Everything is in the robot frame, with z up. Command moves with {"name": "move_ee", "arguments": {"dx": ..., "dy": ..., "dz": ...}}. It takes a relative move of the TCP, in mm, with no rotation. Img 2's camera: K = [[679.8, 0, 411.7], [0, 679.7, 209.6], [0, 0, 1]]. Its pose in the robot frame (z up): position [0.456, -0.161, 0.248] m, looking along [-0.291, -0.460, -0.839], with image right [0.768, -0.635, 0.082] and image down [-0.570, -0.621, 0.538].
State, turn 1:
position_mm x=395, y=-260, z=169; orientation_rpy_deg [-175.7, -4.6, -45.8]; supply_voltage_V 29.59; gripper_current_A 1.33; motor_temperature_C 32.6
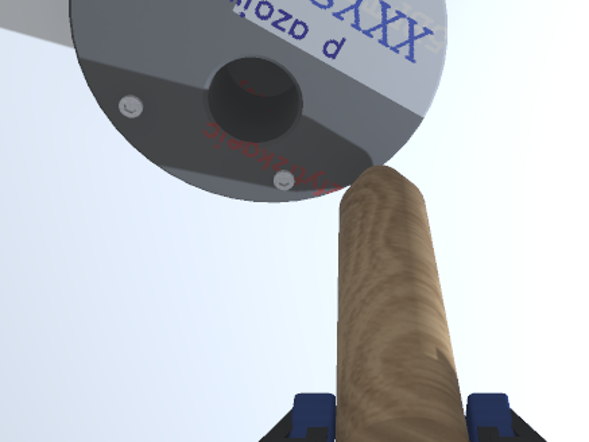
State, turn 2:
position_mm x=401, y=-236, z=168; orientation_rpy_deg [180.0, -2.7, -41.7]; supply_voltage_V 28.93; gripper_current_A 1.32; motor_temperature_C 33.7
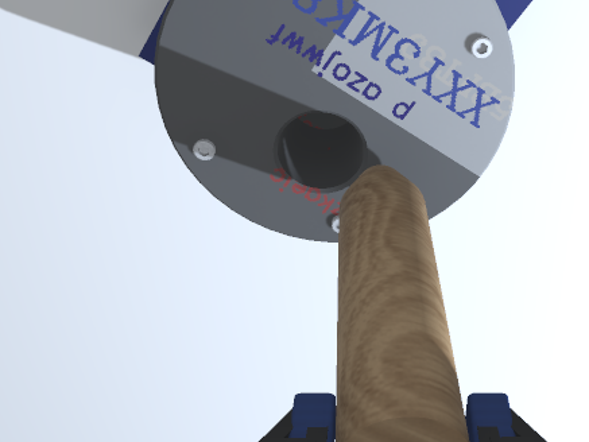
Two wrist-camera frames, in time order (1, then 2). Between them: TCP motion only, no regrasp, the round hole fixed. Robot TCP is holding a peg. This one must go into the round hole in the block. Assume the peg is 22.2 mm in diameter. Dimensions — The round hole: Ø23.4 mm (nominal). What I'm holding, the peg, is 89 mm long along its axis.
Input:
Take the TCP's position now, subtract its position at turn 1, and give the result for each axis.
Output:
x=6, y=24, z=-1
